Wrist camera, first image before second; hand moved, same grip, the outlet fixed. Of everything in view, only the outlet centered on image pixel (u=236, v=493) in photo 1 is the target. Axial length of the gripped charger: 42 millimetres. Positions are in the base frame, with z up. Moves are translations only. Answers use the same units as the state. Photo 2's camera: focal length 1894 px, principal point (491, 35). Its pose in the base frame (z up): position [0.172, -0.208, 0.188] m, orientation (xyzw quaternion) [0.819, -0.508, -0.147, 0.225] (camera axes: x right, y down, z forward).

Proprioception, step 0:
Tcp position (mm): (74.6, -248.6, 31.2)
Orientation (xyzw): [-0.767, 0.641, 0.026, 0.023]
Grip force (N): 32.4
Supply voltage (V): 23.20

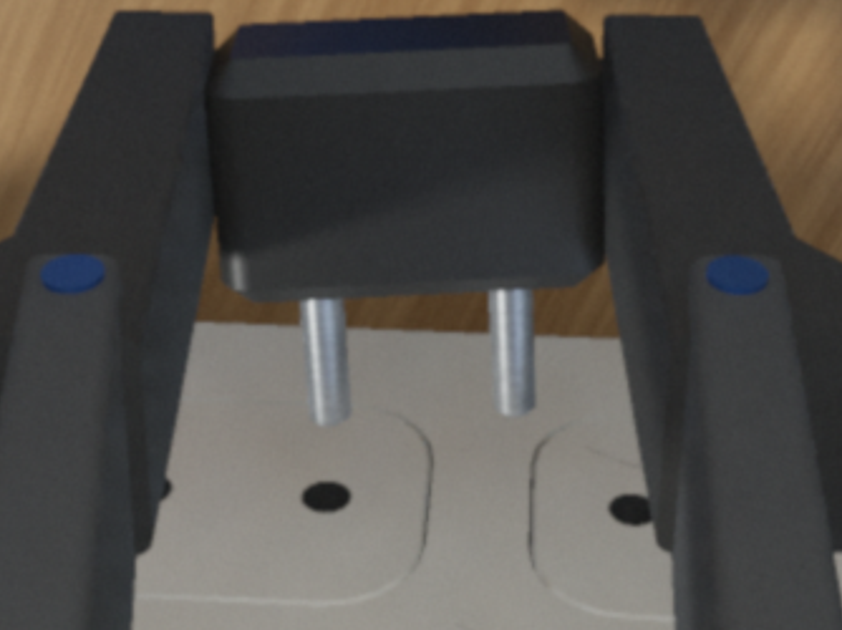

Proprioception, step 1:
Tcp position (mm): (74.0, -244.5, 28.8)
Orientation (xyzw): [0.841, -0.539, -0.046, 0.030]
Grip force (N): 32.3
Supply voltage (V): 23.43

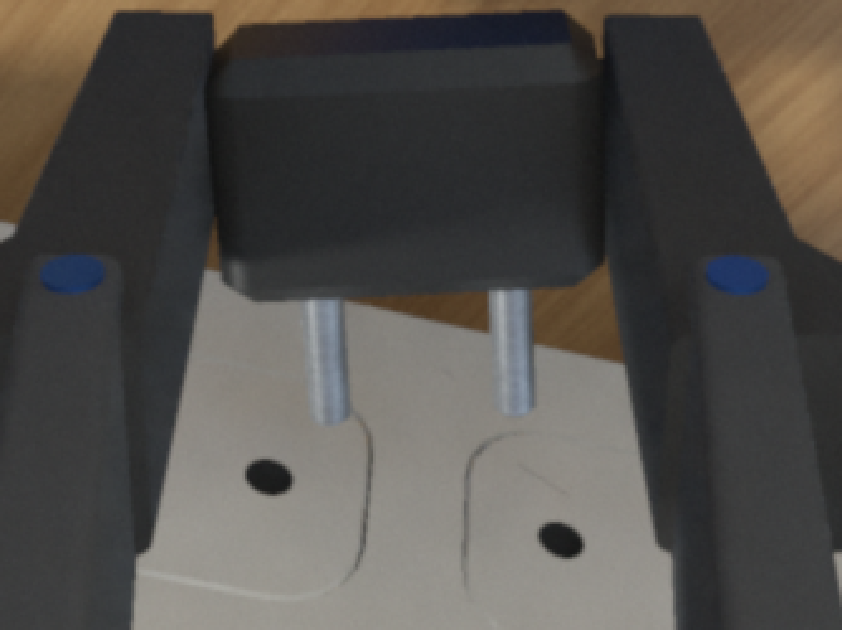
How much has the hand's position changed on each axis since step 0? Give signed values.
(-0.6, 4.1, -2.4)
